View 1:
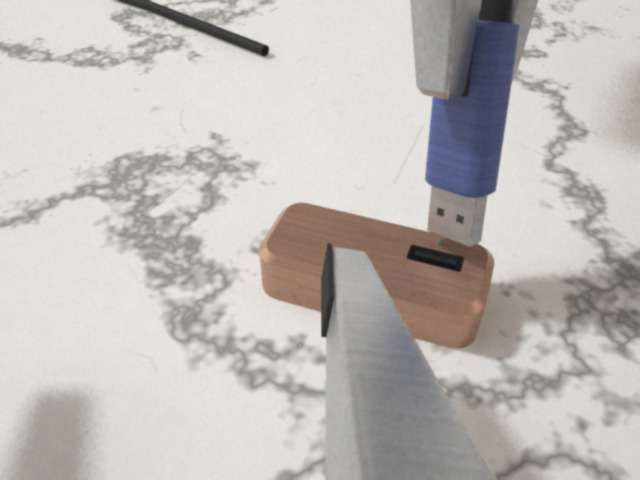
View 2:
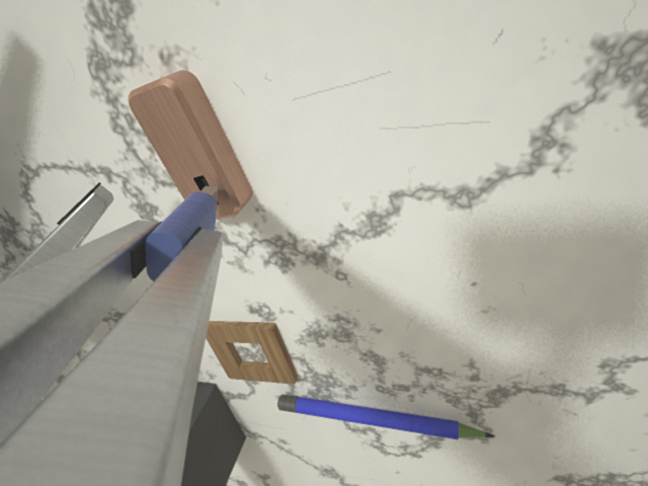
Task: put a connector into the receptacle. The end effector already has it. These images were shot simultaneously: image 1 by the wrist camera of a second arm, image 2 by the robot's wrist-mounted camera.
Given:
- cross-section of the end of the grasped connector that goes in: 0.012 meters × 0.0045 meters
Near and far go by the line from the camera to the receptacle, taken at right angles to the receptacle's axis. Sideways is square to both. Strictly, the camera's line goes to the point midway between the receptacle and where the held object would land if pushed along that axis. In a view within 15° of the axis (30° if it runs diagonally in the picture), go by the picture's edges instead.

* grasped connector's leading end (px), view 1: [453, 236]
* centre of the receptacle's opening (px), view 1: [435, 257]
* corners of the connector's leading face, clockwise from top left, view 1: [426, 230], [438, 225], [481, 242], [469, 247]
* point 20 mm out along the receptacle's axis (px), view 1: [448, 189]
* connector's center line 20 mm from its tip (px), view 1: [463, 151]
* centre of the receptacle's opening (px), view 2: [206, 191]
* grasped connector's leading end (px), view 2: [211, 202]
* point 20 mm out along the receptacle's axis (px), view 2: [177, 219]
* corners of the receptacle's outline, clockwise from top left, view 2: [192, 177], [203, 174], [219, 204], [209, 206]
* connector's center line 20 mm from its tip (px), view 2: [194, 222]
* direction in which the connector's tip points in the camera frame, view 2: [0.00, -0.43, 0.91]
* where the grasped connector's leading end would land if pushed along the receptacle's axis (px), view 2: [217, 196]
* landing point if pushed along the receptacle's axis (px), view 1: [450, 250]

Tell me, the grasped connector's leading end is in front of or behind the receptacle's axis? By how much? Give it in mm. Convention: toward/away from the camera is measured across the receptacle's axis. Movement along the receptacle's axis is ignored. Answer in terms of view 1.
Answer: 3.3 mm behind

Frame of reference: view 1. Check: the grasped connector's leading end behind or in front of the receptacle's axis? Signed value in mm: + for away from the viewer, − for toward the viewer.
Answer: 3.3

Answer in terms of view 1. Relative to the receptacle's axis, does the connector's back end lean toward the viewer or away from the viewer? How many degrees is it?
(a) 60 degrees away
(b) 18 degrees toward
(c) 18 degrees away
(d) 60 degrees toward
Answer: c

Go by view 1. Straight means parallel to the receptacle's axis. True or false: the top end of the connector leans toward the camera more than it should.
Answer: False

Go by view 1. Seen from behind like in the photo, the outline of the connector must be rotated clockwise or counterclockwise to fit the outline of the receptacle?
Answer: counterclockwise

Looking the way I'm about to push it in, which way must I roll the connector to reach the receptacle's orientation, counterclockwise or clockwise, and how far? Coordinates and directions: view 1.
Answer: Counterclockwise, 28°.

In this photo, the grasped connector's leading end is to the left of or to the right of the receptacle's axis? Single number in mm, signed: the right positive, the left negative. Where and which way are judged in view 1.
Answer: 3.0

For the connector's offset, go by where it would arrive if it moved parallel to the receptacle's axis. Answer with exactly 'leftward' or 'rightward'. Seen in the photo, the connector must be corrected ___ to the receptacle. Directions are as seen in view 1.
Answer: leftward

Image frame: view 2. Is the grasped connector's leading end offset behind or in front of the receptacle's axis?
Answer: in front

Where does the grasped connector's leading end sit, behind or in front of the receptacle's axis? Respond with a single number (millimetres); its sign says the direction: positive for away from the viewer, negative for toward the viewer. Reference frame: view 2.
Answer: -2.1
